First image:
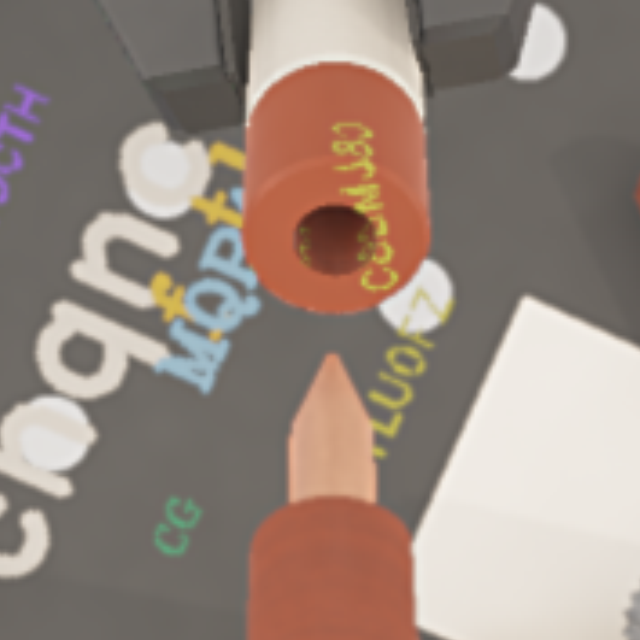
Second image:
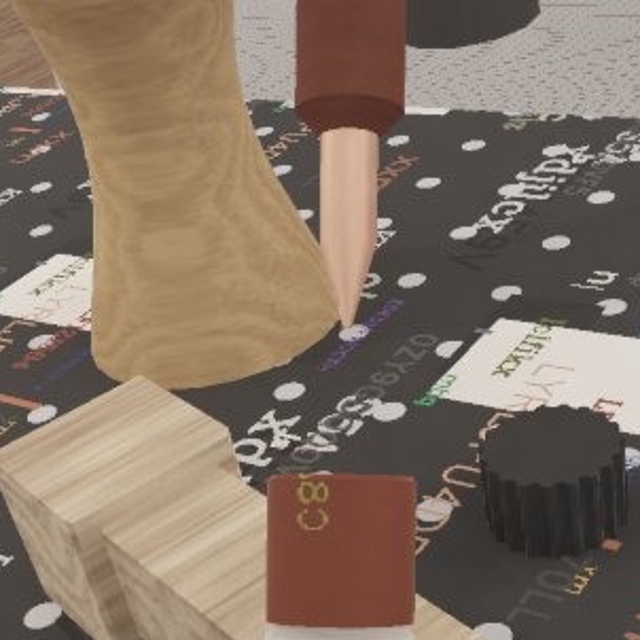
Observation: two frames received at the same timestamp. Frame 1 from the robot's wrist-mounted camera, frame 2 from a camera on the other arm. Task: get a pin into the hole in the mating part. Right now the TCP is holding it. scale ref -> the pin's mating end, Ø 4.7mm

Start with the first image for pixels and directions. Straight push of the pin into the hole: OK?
Yes. It's lined up and straight, so push it straight in.
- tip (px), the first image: (332, 358)
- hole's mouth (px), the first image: (335, 240)
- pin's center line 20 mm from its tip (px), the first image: (332, 587)
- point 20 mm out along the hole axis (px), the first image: (336, 440)
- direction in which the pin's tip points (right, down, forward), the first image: [0.00, -0.69, 0.72]
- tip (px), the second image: (347, 327)
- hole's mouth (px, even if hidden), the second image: (342, 476)
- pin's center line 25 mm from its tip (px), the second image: (351, 21)
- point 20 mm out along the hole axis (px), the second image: (345, 231)
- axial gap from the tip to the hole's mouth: 12.2 mm
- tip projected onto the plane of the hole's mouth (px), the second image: (345, 476)
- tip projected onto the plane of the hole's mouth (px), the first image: (331, 242)
